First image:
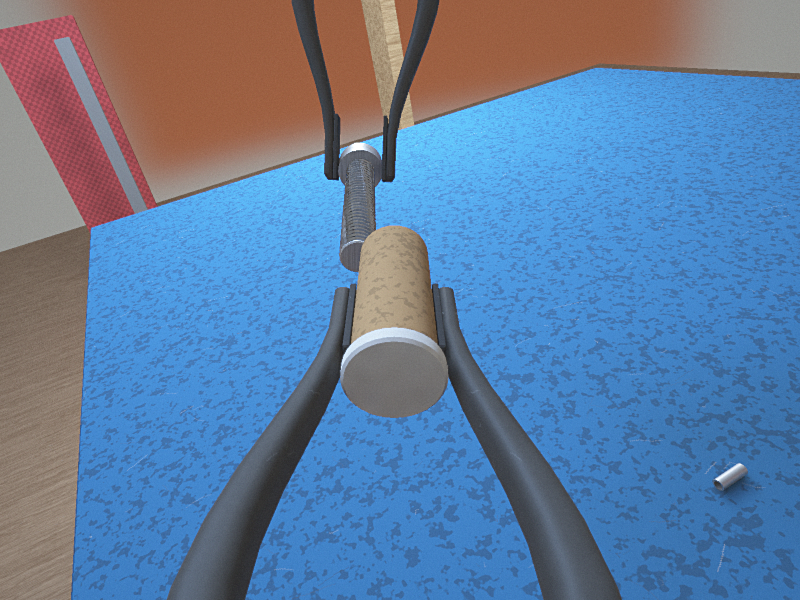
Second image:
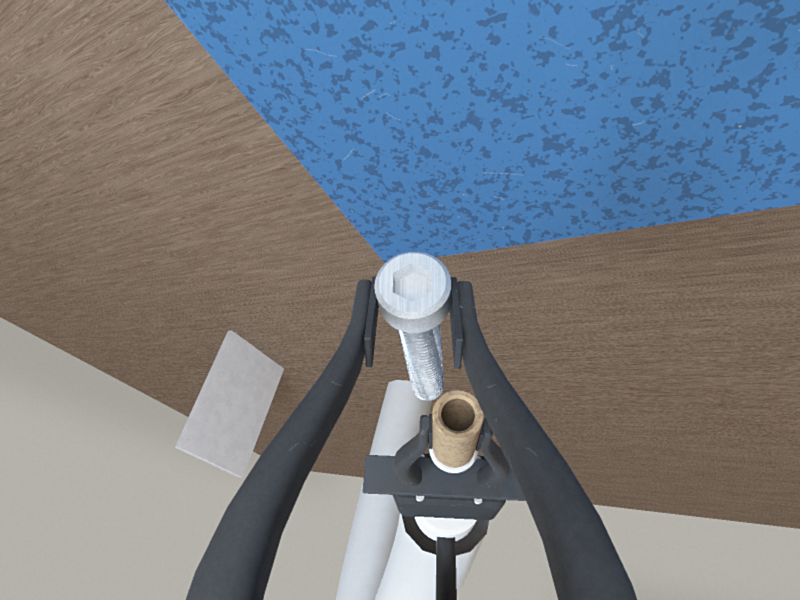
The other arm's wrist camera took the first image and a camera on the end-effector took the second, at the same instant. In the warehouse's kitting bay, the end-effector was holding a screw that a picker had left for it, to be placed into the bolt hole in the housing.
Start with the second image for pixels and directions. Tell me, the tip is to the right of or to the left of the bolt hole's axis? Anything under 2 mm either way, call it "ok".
left
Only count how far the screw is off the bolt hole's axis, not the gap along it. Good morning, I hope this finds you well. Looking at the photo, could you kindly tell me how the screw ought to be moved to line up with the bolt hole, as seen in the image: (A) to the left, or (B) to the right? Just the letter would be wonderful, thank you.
B
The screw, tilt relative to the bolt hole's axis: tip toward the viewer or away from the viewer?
away
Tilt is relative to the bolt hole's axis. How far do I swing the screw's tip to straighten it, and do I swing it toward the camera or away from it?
2°, toward the camera
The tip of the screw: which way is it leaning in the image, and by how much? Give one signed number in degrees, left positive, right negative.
-2°
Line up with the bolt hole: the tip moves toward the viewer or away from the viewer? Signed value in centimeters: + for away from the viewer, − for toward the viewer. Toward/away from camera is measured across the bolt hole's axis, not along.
-0.65
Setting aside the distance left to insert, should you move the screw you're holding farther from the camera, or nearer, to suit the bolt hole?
Nearer
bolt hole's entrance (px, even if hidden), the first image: (394, 255)
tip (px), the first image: (357, 257)
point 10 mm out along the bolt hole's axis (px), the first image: (394, 239)
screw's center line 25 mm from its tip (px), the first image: (358, 220)
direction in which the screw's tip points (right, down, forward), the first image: [0.04, 0.59, -0.80]
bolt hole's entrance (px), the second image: (458, 413)
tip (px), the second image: (428, 385)
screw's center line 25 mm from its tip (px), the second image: (424, 361)
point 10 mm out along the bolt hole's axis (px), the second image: (459, 405)
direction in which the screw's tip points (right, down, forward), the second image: [0.10, 0.45, 0.89]
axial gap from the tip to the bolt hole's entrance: 1.09 cm
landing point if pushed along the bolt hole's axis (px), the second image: (428, 395)
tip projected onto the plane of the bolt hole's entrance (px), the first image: (355, 275)
